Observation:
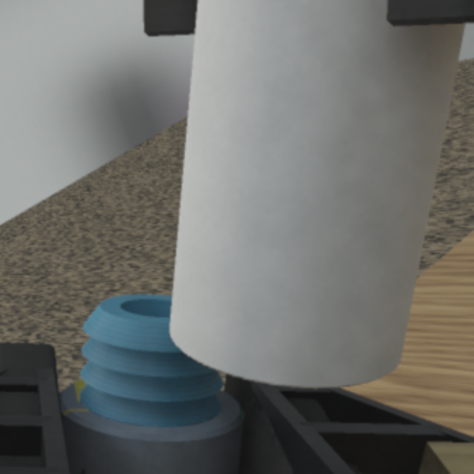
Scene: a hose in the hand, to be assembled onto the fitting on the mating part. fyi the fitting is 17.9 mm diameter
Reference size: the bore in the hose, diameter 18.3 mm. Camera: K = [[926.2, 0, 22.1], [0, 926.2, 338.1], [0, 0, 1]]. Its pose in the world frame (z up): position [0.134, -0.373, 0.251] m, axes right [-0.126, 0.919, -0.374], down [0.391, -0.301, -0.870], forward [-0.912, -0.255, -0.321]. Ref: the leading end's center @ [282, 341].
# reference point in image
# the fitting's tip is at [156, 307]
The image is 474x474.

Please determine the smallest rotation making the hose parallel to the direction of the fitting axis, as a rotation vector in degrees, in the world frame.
[0, -6, 2]
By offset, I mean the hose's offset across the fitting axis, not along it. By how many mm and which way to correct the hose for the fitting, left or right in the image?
14 mm left
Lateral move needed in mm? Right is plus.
-14 mm
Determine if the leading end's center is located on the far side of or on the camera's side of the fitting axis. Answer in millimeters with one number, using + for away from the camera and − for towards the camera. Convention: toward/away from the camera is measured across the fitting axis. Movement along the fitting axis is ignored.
-15
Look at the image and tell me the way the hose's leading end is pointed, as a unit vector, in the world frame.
[0.01, -0.39, -0.92]
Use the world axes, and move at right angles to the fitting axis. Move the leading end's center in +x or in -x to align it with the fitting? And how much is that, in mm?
-x, 16 mm
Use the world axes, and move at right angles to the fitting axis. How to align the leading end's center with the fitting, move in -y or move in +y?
-y
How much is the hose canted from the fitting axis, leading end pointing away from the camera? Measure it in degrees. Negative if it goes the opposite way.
5.9
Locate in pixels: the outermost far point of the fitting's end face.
[160, 295]
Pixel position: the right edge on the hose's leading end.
[399, 352]
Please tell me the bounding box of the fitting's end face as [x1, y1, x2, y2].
[99, 294, 213, 323]
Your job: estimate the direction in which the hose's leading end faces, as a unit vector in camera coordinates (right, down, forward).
[-0.02, 0.92, 0.38]
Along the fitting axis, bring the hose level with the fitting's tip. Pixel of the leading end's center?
[280, 353]
